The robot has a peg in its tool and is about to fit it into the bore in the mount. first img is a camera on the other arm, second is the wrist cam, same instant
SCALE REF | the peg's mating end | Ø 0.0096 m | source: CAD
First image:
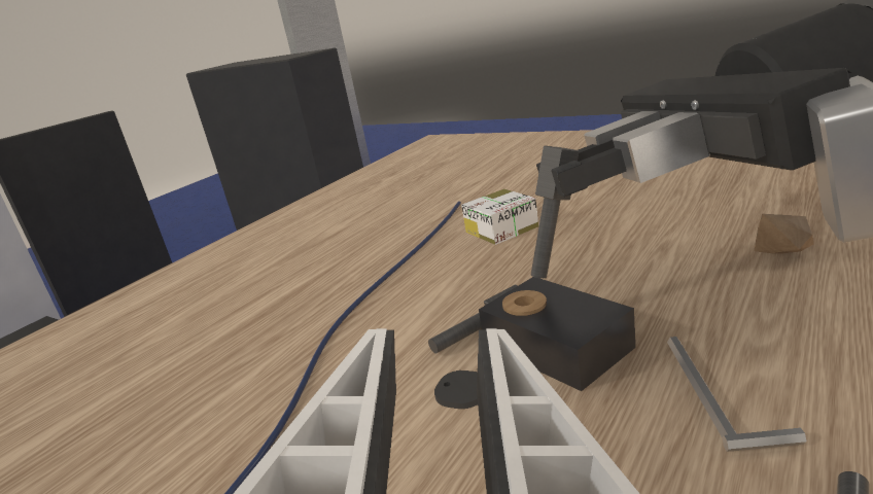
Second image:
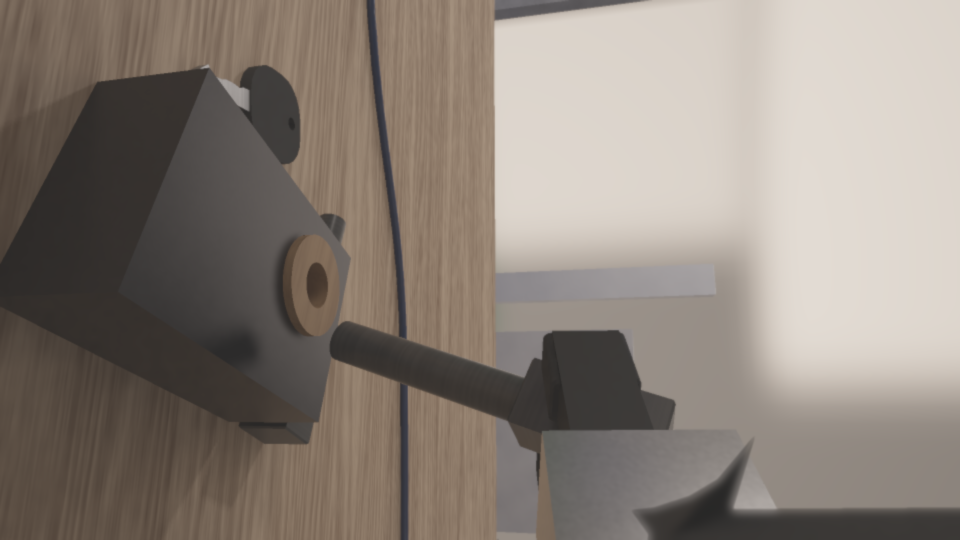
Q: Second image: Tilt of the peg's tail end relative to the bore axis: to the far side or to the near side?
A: Near side

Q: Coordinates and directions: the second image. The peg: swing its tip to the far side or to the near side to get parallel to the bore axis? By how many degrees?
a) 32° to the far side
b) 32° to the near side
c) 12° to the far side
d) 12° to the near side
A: d

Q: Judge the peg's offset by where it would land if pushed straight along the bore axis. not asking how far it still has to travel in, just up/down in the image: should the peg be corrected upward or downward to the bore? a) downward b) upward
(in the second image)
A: b

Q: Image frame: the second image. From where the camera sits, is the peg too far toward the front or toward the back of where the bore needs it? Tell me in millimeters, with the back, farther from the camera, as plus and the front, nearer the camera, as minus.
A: -6.1 mm

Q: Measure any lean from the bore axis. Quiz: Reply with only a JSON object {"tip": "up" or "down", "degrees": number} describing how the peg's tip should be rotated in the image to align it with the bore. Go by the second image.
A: {"tip": "down", "degrees": 16}
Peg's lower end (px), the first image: (538, 276)
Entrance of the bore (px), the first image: (524, 300)
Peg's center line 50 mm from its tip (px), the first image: (553, 192)
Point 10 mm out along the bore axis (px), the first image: (522, 285)
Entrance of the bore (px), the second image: (317, 285)
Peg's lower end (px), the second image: (342, 340)
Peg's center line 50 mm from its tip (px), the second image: (539, 407)
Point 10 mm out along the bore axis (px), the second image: (354, 283)
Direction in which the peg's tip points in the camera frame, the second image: [-0.89, -0.22, 0.40]
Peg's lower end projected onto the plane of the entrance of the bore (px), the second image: (306, 341)
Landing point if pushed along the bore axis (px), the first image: (540, 290)

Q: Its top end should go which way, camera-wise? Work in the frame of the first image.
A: Toward the camera.

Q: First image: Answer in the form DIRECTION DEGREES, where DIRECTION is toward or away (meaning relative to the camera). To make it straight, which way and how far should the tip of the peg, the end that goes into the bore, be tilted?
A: away 12

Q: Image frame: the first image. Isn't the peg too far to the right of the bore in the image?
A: Yes

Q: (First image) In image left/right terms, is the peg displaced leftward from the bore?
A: No
